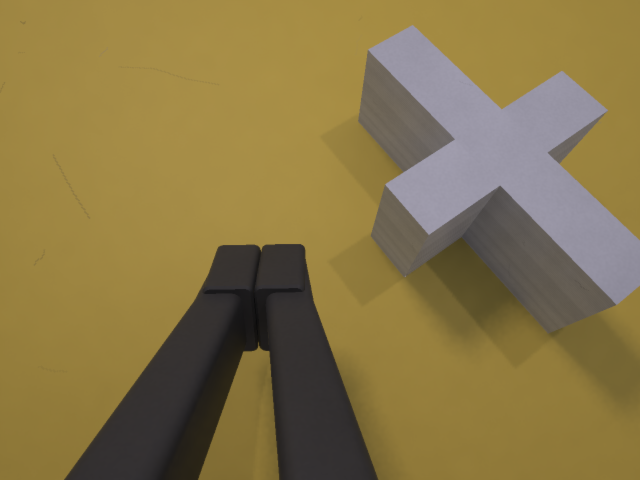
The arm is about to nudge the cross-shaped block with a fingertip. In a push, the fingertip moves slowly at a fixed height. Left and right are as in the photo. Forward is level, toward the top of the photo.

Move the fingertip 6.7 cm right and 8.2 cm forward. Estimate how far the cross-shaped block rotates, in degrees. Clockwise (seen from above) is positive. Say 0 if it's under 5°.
63

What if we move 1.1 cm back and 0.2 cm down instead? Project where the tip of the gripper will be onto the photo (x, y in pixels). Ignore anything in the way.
(262, 320)

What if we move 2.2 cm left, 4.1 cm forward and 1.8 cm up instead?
(169, 86)
